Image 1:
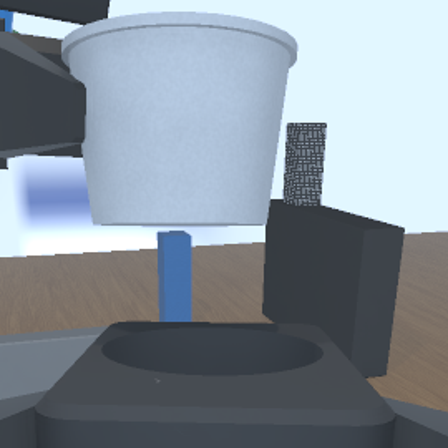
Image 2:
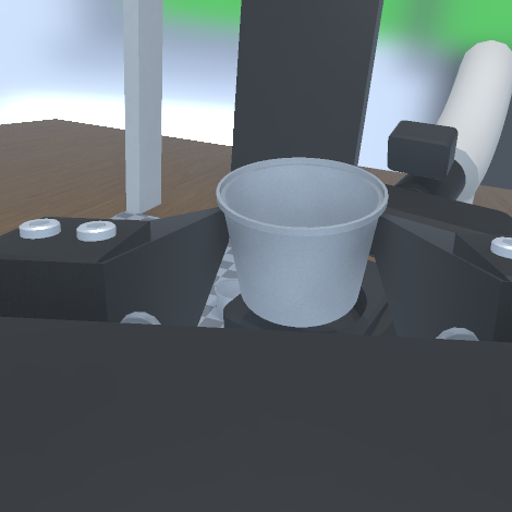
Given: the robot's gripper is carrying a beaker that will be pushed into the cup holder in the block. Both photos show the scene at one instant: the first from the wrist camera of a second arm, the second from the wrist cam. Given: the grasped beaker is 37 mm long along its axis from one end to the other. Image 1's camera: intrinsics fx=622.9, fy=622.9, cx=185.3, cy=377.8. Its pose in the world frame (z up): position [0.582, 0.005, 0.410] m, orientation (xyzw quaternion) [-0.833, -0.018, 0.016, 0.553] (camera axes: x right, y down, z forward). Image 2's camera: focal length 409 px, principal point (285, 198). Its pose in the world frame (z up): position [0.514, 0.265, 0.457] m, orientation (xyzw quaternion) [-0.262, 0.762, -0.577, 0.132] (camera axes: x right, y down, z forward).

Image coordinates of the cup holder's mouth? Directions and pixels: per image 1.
(211, 347)

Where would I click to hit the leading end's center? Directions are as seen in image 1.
(179, 224)

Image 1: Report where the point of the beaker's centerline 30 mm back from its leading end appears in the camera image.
(179, 87)

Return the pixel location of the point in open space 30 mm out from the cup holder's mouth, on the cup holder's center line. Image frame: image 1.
(214, 194)

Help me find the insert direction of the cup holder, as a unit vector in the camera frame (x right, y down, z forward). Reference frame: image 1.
[-0.01, 0.97, 0.26]

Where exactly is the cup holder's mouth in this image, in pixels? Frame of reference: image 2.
(313, 295)

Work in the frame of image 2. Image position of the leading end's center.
(299, 285)

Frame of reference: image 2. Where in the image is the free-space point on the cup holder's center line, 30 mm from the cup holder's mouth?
(317, 233)

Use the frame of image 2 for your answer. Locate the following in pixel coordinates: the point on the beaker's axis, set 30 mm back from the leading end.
(301, 207)

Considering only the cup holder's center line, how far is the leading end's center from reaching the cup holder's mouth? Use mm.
24 mm

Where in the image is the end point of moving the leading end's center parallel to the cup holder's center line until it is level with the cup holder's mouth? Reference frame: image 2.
(297, 338)

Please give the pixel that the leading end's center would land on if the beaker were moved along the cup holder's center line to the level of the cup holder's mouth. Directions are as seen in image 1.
(179, 324)

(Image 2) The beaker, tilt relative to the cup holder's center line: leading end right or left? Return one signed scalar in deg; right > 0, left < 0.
+1

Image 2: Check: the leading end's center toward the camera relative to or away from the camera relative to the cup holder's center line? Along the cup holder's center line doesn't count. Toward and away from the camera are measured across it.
Toward

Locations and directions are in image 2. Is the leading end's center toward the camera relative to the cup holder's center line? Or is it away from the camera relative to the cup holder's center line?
Toward

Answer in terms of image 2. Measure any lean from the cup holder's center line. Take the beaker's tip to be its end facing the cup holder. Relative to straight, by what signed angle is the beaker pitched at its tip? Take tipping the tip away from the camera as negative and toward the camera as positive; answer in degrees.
-2°

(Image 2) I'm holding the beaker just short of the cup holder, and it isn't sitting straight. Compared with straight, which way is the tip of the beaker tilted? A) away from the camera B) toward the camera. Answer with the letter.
A

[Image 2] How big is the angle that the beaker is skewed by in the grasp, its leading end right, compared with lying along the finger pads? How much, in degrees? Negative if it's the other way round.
+1
